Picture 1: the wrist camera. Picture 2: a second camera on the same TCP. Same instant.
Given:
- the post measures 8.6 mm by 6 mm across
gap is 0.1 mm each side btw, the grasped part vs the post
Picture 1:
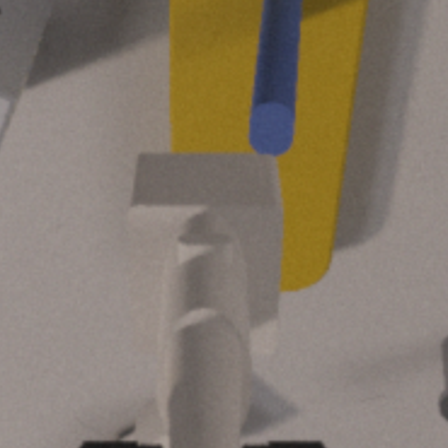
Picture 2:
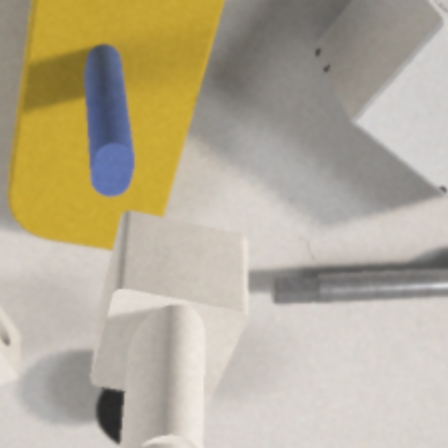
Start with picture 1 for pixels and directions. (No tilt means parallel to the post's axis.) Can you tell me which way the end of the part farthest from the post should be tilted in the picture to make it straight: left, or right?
Left

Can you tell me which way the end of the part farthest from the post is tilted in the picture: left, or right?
Right

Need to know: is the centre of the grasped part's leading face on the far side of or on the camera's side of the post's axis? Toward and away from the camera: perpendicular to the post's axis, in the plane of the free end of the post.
camera's side

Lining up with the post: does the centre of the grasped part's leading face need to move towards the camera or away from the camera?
away

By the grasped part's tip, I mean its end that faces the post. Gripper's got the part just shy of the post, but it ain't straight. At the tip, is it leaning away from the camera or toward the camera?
Away

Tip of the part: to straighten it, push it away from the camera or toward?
Toward

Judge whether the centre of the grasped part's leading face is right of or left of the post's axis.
left

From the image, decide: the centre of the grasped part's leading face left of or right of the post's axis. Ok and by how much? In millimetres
left, 6.8 mm
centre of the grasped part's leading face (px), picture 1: (205, 225)
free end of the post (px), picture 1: (271, 130)
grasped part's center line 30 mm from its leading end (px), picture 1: (204, 374)
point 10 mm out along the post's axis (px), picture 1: (267, 174)
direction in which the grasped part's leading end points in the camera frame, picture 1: [0.00, -0.57, 0.82]
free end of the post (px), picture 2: (112, 170)
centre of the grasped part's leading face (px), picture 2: (169, 273)
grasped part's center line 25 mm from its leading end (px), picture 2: (161, 427)
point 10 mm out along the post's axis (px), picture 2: (116, 206)
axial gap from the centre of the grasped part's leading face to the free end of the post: 22.6 mm
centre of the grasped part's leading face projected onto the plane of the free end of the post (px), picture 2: (154, 186)
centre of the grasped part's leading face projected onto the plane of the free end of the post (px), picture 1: (221, 118)

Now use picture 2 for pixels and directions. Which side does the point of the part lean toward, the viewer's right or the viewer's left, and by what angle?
The viewer's right, 8°

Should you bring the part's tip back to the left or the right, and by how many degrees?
The left, 8°
